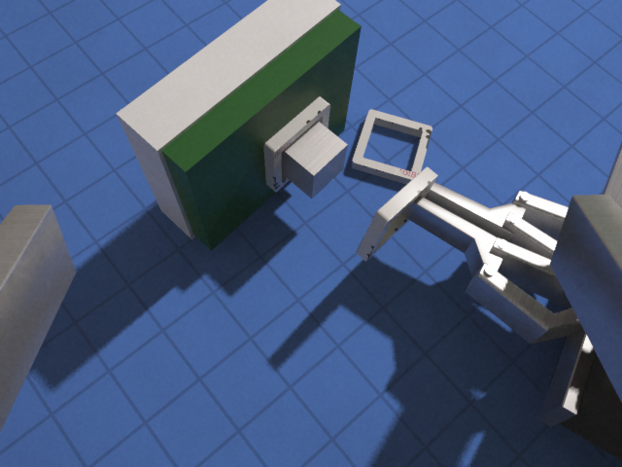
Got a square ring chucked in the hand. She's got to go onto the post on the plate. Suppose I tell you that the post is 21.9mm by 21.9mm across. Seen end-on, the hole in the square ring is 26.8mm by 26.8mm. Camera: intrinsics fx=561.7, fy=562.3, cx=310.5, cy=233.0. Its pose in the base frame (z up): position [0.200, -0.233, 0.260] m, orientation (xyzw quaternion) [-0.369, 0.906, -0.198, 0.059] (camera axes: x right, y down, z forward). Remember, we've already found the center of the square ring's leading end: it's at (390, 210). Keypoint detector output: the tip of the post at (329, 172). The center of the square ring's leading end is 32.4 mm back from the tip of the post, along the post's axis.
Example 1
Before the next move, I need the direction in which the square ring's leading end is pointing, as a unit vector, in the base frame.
[1.00, 0.00, 0.02]
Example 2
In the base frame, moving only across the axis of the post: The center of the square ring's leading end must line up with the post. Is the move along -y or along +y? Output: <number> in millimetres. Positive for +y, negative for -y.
4.5
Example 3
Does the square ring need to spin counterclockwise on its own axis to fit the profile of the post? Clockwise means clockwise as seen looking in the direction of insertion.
yes
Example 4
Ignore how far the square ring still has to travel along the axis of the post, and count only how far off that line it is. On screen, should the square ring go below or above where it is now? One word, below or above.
below
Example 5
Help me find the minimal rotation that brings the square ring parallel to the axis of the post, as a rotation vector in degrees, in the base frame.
[0, 1, 1]
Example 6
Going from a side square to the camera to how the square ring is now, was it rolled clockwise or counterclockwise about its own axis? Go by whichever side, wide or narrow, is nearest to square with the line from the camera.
clockwise
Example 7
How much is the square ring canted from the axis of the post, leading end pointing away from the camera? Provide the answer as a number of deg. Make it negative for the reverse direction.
-1
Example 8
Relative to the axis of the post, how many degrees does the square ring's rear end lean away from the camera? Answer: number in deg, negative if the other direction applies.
1
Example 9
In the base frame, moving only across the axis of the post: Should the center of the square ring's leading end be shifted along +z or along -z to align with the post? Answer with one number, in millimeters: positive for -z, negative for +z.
0.2
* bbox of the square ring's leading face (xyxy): [354, 165, 428, 253]
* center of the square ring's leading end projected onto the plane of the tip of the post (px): (335, 166)
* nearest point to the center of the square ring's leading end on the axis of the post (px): (383, 217)
